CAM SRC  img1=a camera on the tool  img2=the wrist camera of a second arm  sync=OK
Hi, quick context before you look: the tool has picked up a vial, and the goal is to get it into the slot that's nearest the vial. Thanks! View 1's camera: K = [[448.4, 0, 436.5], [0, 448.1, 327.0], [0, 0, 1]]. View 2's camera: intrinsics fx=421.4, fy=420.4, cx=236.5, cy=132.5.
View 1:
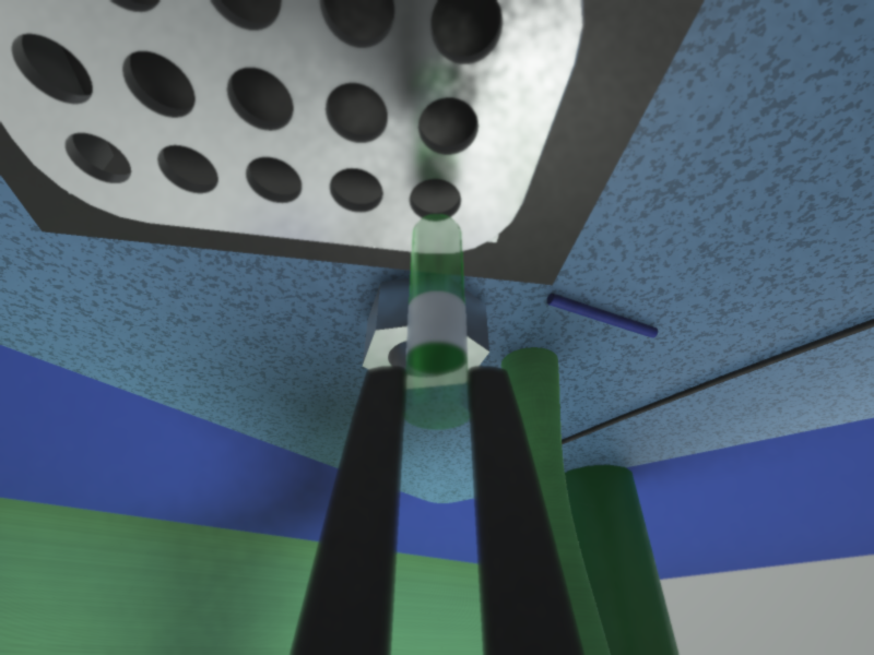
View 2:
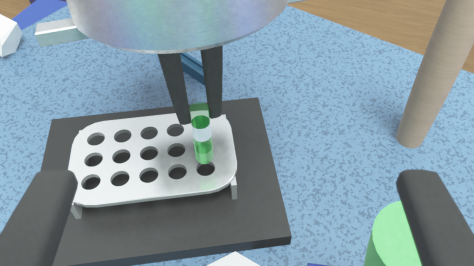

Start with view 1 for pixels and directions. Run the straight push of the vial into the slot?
Yes. It's lined up and straight, so slide it straight in.
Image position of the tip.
[436, 231]
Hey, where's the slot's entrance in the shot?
[435, 201]
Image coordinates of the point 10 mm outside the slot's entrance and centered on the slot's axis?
[435, 234]
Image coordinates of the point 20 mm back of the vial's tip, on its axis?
[436, 313]
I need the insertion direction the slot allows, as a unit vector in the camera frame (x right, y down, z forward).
[0.00, -0.81, 0.59]
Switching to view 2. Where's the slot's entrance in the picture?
[205, 168]
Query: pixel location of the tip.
[204, 157]
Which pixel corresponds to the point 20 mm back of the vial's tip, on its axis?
[201, 133]
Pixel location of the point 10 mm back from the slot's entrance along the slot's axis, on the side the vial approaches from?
[204, 157]
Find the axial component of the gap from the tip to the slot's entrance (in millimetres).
9 mm
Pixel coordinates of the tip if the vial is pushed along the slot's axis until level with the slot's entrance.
[206, 167]
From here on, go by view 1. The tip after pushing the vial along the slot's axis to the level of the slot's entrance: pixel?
[437, 200]
